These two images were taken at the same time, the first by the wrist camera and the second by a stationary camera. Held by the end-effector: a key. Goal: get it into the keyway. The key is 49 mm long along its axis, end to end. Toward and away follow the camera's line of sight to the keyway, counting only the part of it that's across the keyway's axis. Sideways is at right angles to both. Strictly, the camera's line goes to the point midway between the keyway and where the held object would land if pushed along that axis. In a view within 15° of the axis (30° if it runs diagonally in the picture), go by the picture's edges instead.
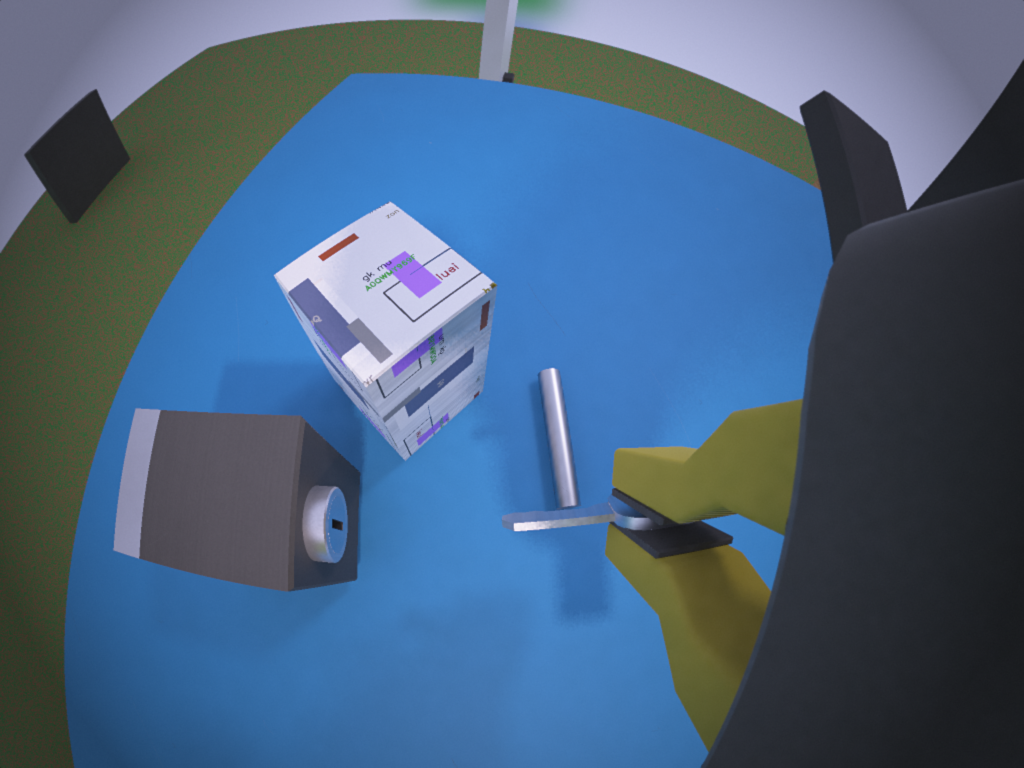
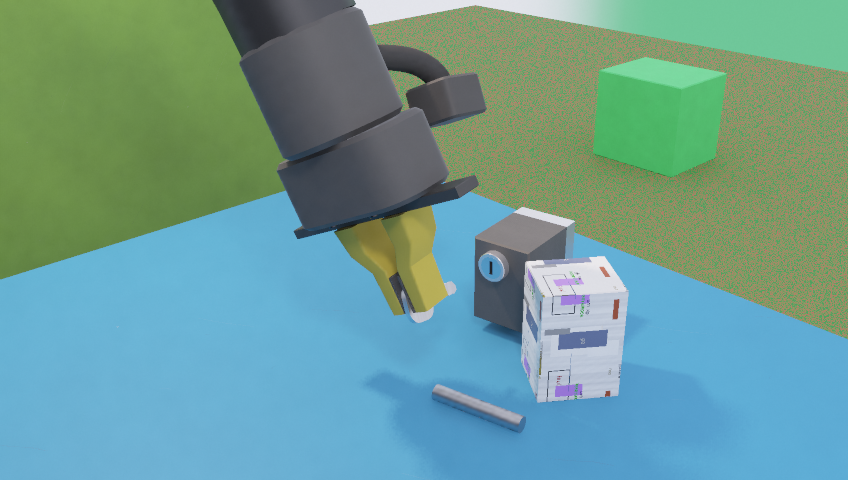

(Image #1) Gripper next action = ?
Swing the key's back end 11° farther from the camera, pivoting on its tip. Twist it 25° clockwise, as seen from its back end. Move the key 1.6 mm down in the image and 4.7 mm farther from the camera. Then guide it straight in.
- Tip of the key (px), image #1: [502, 521]
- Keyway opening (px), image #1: [337, 524]
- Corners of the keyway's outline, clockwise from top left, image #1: [332, 518], [342, 522], [342, 530], [331, 528]
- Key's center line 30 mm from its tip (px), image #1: [626, 509]
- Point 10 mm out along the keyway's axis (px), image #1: [374, 527]
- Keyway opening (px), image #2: [490, 268]
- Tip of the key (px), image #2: [454, 287]
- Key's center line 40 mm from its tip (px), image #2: [415, 302]
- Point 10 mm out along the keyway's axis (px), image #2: [482, 273]
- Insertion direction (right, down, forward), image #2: [0.60, -0.35, 0.72]
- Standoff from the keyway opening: 41.8 mm
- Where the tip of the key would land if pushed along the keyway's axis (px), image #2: [492, 261]
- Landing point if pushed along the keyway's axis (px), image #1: [332, 518]

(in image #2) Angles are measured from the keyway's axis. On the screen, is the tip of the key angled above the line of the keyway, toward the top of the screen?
No
